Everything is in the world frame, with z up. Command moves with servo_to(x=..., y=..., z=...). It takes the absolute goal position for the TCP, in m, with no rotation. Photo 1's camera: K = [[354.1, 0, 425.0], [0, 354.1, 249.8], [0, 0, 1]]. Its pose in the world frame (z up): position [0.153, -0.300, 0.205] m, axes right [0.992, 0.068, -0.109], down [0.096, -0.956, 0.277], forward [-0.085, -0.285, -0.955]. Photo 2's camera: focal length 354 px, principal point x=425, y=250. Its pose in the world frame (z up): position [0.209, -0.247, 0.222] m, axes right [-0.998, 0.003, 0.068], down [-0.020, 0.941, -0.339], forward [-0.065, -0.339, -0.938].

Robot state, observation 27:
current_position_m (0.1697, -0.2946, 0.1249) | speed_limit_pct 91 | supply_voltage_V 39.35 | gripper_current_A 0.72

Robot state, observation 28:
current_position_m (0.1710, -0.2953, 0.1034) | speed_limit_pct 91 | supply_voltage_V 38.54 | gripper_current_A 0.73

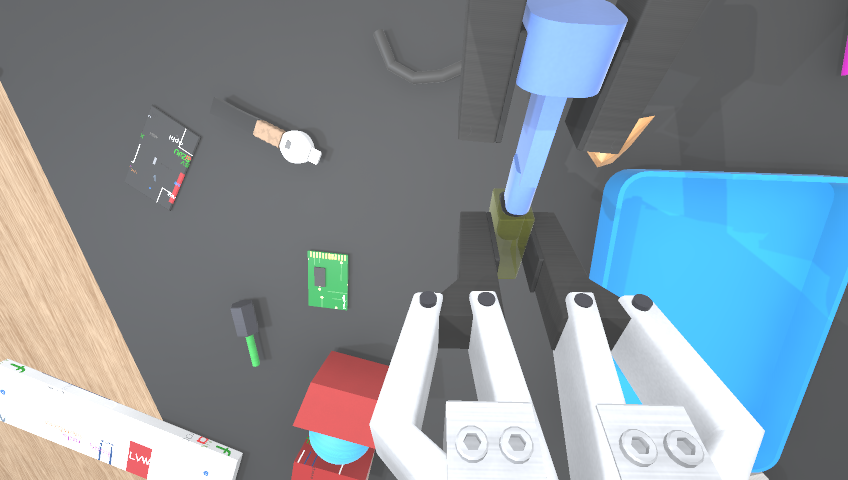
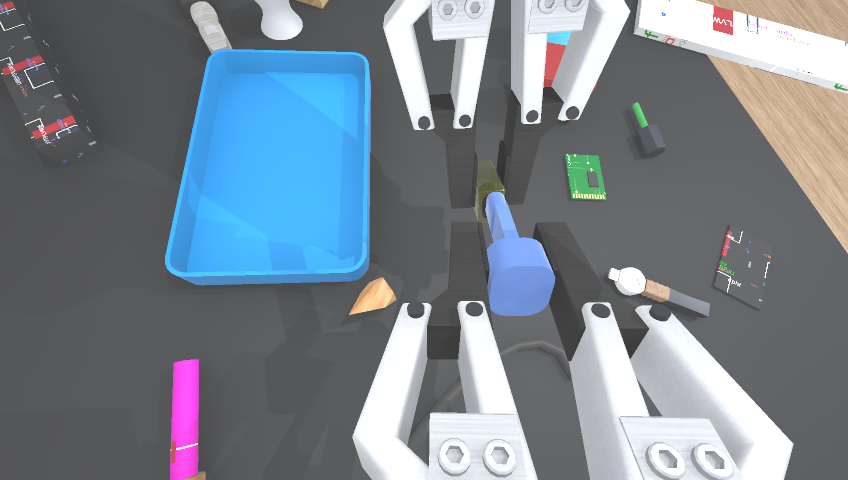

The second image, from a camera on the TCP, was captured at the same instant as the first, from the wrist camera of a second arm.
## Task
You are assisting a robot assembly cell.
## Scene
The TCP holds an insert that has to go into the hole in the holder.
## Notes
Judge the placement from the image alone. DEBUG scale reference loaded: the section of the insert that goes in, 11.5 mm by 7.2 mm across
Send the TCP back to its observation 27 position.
servo_to(x=0.1697, y=-0.2946, z=0.1249)
